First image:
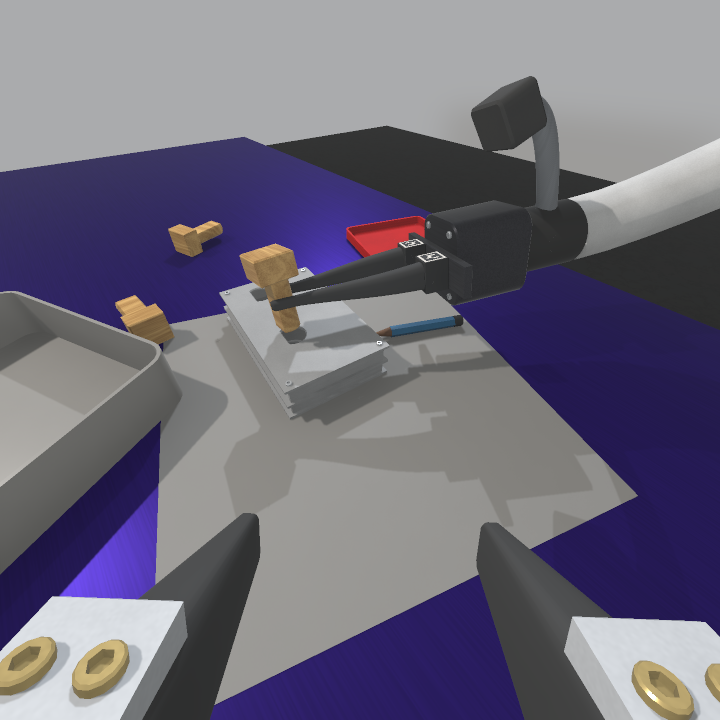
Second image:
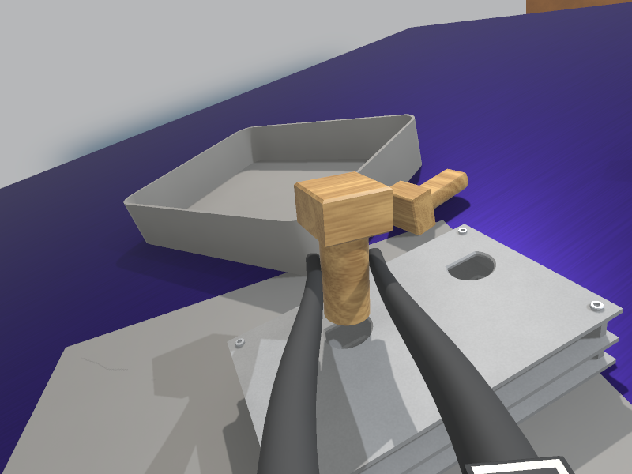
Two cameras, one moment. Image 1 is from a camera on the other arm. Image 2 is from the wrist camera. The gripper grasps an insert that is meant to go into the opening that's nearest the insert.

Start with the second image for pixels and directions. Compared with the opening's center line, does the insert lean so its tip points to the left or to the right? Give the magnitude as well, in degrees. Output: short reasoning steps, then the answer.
Tip at (347, 313)
50 mm back along its center line: (341, 200)
If it were straight, that would be at (315, 211)
The difference has a component of 29.2 px to the right
At about 2.72 px/mm, that's 29.2 / 2.72 = 10.7 mm
Its upper end leans asin(10.7 / 50) = 12° that way, so its tip points to the left
=> 12° left

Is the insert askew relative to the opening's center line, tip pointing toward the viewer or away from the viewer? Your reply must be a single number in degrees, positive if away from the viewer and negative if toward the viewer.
-6

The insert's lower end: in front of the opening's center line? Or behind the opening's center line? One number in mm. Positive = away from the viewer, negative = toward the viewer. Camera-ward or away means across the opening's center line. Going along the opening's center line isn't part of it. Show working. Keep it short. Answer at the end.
The second image: tip at (347, 313), opening at (347, 329)
The first image: tip at (287, 327), opening at (292, 334)
Let g be the gap along the axis, d the offset away from the second image's camera, and s the offset to the right in the second image
s ≈ 1.8 mm
In the second image it looks 6.4 mm out along the axis: 0.73 g + 0.68 d = 6.4
In the first image it looks -2.6 mm across the axis (right is positive): -0.99 d - 0.1 s = -2.6
Solving: g = 6.5 mm, d = 2.4 mm
=> 2.4
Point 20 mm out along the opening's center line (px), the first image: (289, 313)
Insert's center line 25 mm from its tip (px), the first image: (278, 296)
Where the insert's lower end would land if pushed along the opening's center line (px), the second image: (350, 324)
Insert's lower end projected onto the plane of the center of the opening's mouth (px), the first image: (288, 333)
